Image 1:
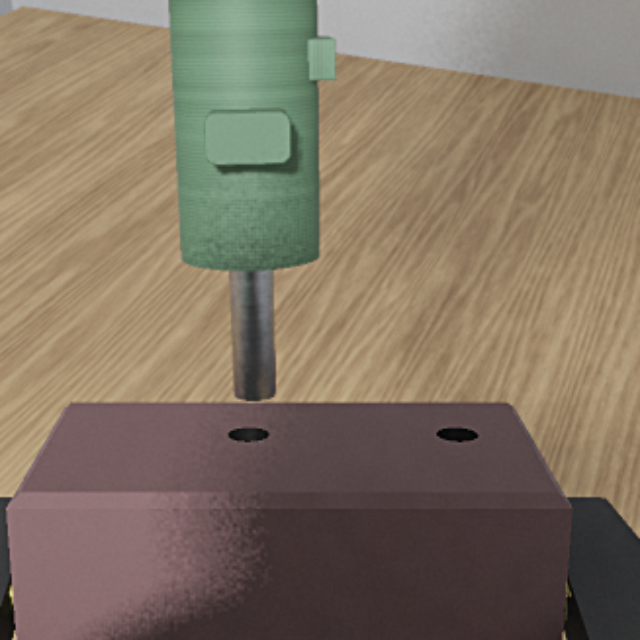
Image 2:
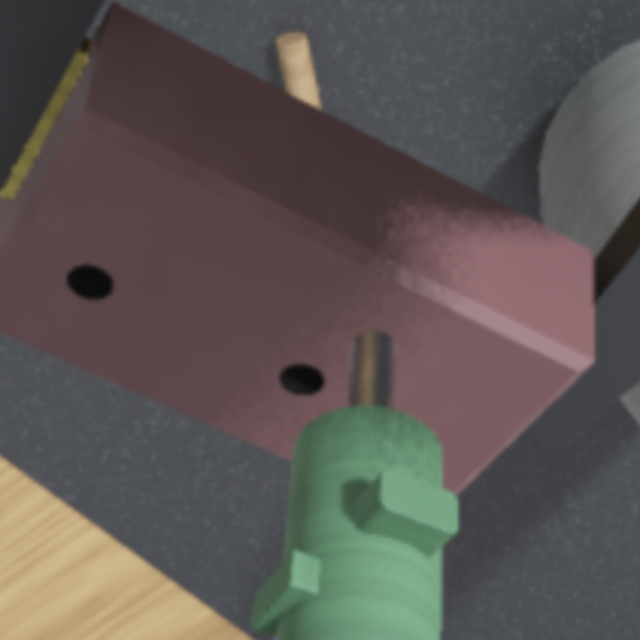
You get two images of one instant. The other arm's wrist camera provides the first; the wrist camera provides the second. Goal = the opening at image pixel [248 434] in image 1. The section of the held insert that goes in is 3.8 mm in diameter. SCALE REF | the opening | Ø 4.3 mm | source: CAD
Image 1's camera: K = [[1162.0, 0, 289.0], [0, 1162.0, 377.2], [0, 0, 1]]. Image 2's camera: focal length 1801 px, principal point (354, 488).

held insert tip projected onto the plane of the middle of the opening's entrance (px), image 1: (255, 495)
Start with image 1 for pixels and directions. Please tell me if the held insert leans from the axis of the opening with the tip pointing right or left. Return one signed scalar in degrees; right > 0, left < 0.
1
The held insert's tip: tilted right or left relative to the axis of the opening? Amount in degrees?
right, 1°
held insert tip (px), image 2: (374, 346)
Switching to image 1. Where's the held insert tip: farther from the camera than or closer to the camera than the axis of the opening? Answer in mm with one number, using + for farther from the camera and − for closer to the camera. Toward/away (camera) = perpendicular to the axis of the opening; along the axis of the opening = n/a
-15.9
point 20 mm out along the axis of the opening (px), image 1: (246, 241)
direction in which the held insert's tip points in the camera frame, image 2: [0.04, -0.76, 0.65]
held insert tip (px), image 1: (255, 394)
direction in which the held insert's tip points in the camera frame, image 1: [0.02, 0.95, 0.31]
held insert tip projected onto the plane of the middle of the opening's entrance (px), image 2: (380, 268)
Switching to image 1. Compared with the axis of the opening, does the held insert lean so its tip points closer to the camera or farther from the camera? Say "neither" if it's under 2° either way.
neither
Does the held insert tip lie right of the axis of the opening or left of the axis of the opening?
right
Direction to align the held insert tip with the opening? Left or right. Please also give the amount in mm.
left, 0.7 mm
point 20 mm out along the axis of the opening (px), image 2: (281, 548)
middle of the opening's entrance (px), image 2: (302, 380)
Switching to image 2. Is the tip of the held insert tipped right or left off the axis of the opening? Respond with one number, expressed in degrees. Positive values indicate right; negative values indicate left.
-1
